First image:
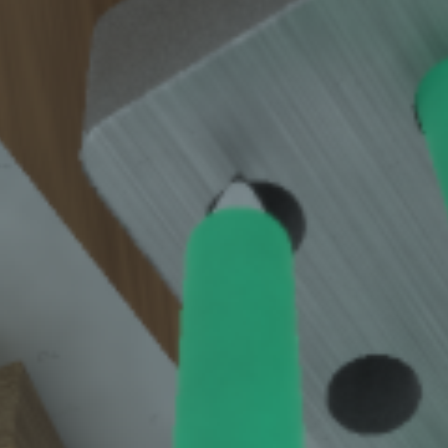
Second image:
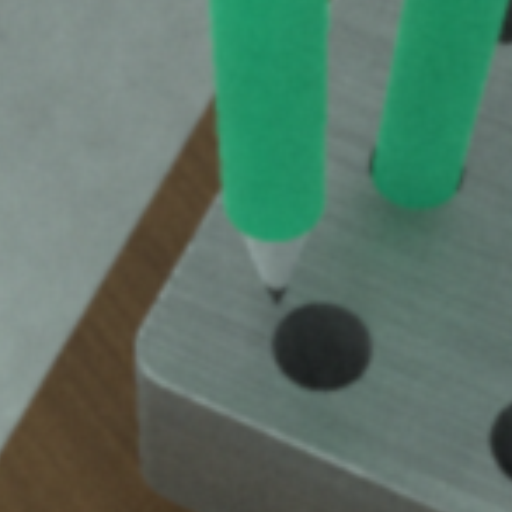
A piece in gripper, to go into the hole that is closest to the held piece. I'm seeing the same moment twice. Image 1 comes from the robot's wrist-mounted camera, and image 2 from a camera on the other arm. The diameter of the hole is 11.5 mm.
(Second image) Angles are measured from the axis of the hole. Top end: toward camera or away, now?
away

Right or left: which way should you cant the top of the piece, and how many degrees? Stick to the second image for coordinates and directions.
Right, 4 degrees

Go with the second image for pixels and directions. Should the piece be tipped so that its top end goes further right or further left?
right

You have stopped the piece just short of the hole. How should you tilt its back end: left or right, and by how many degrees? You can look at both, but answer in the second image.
Right, 4°

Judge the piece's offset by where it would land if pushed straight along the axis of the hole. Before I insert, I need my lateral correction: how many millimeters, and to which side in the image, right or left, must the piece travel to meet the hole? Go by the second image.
5.8 mm, right

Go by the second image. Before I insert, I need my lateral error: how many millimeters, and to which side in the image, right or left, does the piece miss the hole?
5.8 mm, left

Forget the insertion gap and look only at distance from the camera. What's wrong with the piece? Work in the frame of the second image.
Too far from the camera.
